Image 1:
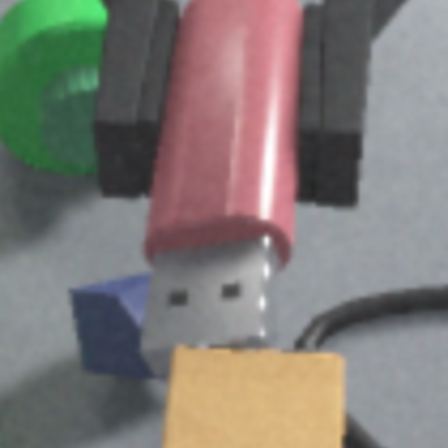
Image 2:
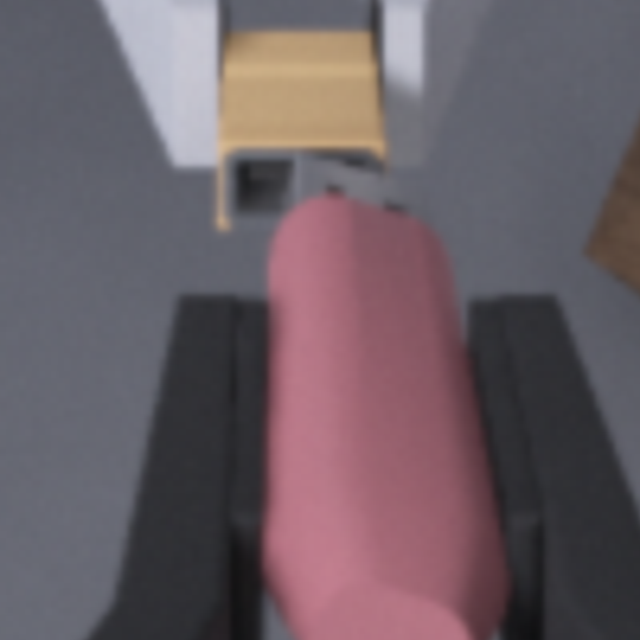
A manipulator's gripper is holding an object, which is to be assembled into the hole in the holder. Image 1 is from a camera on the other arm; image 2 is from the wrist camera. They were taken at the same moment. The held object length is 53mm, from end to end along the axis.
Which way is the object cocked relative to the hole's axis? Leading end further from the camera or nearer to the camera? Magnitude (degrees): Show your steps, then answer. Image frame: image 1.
Leading end at (206, 359)
50 mm back along its center line: (243, 8)
If it were straight, that would be at (241, 27)
The difference has a component of 19.3 px nearer to the camera
At about 6.64 px/mm, that's 19.3 / 6.64 = 2.9 mm
Its tail end leans asin(2.9 / 50) = 3° that way, so its leading end points further from the camera
=> 3 degrees further
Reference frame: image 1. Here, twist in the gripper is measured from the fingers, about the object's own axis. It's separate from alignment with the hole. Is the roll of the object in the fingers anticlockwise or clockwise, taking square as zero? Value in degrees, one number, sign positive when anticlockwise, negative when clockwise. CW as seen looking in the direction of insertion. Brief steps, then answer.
Across its leading end, its midline runs from (146, 365) to (269, 351)
Square in the fingers, that would run from (142, 355) to (271, 362)
So it's rolled about 17° clockwise
=> -17
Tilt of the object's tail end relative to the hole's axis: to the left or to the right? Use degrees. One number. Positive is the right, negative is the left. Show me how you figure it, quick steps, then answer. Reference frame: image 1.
Leading end at (206, 359)
50 mm back along its center line: (243, 8)
If it were straight, that would be at (241, 27)
The difference has a component of 0.6 px to the right
At about 8.22 px/mm, that's 0.6 / 8.22 = 0.1 mm
Its tail end leans asin(0.1 / 50) = 0° that way
=> 0
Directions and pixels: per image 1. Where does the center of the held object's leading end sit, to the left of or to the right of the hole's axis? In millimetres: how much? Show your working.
Leading end at (206, 359), hole at (257, 374)
Gap along the axis ≈ 1.4 mm
Pushed straight in, it lands at (205, 370)
Its miss has a component of 51.8 px to the left
Scale that way ≈ 10.91 px/mm
Offset = 51.8 / 10.91 = 4.7 mm
=> 4.7 mm left
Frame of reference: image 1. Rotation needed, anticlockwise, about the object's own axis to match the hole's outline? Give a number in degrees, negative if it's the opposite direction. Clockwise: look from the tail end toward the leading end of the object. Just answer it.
17
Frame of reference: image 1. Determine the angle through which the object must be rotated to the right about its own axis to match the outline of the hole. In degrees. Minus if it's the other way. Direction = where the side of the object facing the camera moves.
17
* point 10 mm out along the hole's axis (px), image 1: (262, 290)
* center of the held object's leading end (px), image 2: (355, 193)
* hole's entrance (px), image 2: (301, 187)
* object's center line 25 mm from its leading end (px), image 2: (368, 359)
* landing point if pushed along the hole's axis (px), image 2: (354, 185)
